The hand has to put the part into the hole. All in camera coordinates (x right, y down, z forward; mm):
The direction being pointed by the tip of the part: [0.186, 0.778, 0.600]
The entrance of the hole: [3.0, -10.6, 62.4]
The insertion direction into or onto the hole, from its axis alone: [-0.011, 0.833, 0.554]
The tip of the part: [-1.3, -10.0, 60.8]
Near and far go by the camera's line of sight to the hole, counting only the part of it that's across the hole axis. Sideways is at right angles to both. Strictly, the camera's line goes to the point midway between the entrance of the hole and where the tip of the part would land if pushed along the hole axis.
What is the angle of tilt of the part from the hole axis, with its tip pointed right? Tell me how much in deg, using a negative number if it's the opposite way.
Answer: 11
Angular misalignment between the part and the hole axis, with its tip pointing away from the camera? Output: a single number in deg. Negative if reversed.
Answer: 4
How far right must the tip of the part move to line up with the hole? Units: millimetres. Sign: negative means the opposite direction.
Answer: 4.3
